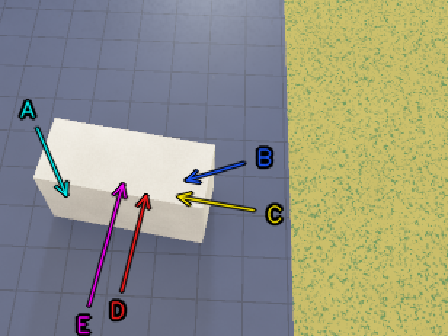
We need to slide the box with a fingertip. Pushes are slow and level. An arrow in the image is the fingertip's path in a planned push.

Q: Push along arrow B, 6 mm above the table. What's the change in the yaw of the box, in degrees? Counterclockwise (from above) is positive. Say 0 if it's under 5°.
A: -7
